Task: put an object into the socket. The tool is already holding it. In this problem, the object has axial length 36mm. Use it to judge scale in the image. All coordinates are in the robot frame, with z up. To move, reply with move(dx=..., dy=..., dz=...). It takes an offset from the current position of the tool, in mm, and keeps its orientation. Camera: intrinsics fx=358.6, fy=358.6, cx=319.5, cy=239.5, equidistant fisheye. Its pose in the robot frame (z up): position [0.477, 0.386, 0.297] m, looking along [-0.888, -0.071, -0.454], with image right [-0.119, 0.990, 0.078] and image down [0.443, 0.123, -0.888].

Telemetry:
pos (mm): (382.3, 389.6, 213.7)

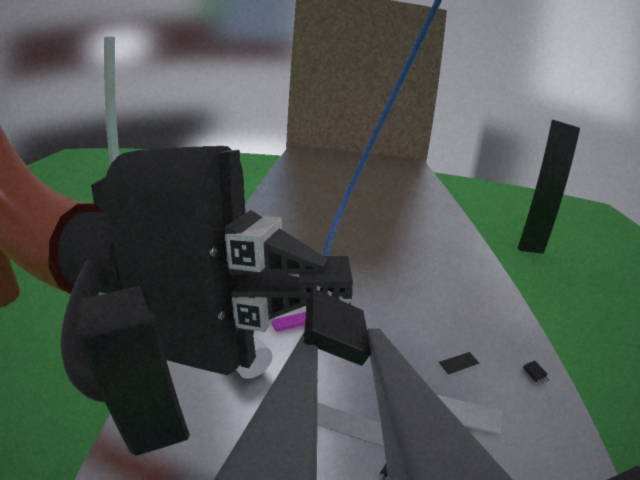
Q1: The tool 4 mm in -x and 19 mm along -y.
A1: move(dx=-4.0, dy=-19.0, dz=0.0)

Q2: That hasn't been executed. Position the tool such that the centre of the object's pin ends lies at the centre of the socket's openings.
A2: move(dx=-15.9, dy=-4.6, dz=-9.2)
